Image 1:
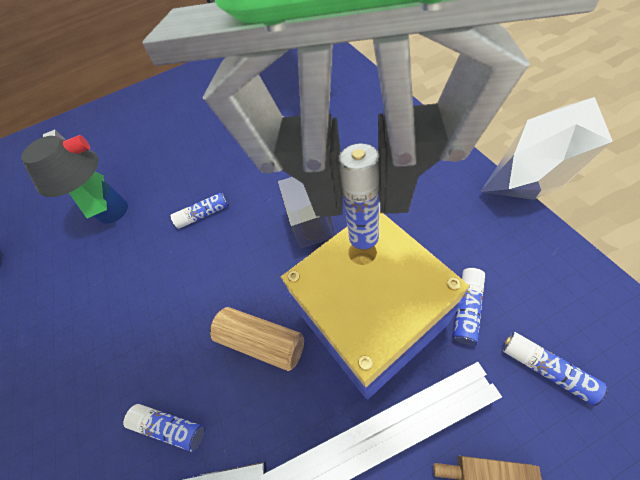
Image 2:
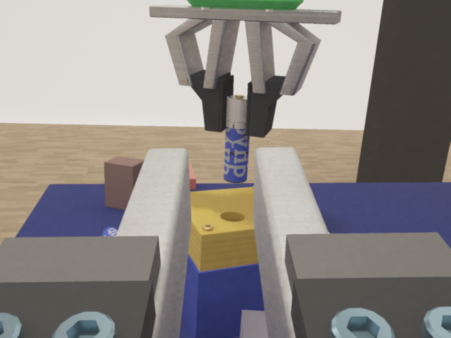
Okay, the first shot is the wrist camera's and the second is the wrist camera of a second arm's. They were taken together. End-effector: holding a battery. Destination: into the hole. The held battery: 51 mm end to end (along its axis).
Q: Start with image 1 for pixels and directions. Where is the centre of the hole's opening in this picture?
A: (362, 252)

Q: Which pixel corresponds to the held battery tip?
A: (363, 237)

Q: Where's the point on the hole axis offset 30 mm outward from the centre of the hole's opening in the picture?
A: (360, 221)

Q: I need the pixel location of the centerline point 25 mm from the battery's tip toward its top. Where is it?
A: (361, 203)

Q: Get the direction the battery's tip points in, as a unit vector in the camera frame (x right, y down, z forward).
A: [0.15, 0.57, 0.80]

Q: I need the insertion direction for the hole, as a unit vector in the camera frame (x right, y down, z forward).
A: [0.14, 0.51, 0.85]

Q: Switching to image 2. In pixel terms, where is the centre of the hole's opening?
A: (232, 216)

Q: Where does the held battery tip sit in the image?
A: (235, 179)

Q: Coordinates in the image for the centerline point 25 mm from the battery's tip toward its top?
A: (237, 139)

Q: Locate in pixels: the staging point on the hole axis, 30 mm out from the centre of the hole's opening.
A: (235, 169)

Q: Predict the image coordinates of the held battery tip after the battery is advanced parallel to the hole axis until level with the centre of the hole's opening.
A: (233, 213)

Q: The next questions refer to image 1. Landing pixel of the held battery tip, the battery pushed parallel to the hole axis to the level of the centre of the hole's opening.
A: (364, 259)

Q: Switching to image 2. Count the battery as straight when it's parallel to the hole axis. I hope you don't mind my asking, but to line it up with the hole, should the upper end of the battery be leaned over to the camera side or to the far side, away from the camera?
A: Far side

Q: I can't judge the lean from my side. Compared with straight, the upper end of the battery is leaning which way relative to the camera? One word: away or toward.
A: toward

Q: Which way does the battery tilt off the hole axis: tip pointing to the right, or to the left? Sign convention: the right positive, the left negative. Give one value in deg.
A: 1

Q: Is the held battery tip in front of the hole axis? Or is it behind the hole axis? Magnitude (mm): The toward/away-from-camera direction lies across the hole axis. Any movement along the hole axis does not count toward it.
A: 4.7 mm behind

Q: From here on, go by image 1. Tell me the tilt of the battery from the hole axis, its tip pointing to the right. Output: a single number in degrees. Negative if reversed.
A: 0
